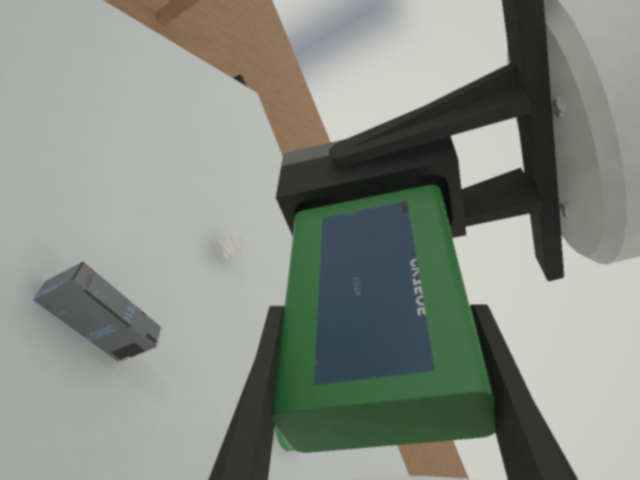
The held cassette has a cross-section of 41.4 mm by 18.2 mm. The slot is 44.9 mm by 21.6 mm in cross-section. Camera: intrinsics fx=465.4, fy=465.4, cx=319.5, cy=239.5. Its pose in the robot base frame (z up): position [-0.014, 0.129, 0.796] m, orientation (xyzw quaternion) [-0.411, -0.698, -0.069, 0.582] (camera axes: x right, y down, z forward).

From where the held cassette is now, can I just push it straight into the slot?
Yes. It's lined up and straight, so slide it straight in.

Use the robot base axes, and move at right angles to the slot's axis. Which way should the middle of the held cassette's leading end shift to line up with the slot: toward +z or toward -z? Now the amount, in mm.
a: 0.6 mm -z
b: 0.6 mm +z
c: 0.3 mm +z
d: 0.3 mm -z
b

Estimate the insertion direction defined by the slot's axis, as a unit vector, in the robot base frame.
[-1.00, 0.00, 0.06]

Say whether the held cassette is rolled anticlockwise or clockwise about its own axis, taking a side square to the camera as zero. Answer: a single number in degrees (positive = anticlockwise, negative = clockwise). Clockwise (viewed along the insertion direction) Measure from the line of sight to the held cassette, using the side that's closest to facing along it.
9

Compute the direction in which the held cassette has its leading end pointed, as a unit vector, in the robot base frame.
[-1.00, 0.00, 0.06]

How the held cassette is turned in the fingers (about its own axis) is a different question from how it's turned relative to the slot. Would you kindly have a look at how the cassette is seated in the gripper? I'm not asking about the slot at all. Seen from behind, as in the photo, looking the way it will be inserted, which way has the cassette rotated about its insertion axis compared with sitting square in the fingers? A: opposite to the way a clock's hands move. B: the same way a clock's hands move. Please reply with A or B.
A

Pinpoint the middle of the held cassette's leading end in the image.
(370,222)

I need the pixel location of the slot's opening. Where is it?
(373,217)

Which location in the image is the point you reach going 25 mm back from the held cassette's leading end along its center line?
(374,287)

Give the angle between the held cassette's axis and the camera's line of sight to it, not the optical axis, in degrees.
41

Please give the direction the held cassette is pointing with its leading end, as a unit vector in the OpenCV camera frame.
[0.04, -0.68, 0.73]

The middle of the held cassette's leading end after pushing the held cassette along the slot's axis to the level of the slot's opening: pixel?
(369,215)

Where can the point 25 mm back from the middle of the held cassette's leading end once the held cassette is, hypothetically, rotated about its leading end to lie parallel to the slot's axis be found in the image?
(374,287)

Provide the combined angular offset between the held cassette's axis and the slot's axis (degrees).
0
